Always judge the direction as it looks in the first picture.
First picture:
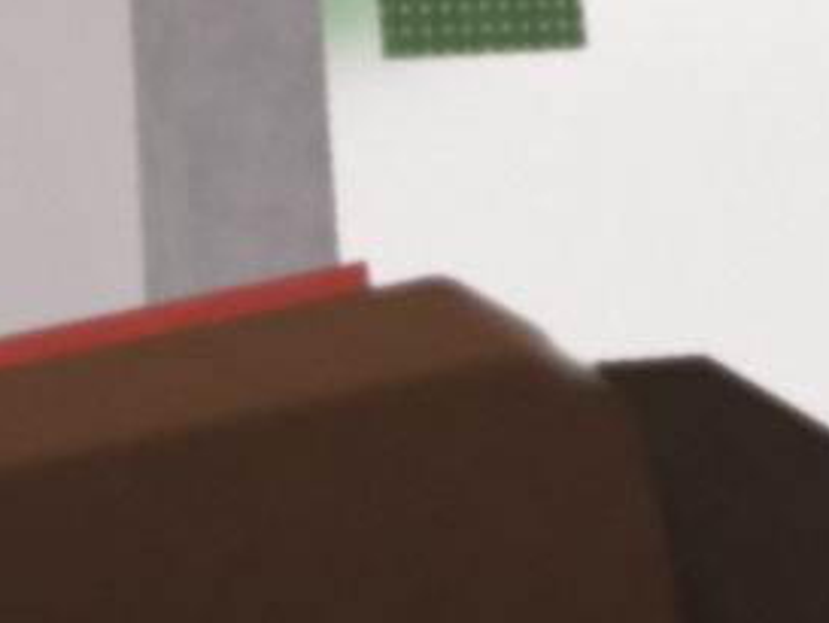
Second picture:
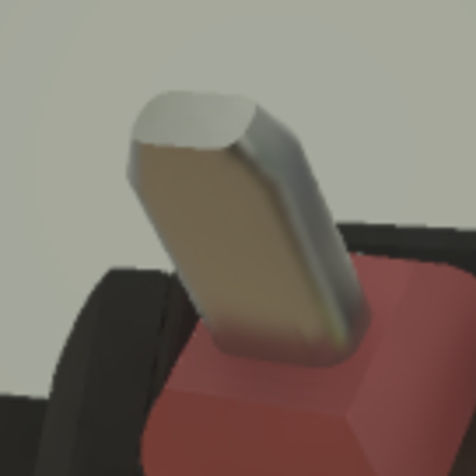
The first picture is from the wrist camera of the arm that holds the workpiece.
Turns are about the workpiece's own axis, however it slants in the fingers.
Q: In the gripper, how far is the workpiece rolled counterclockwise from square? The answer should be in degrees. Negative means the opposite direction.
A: 7

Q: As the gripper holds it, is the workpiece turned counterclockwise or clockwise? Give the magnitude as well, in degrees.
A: 7 degrees counterclockwise

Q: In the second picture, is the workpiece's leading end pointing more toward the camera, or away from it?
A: Toward
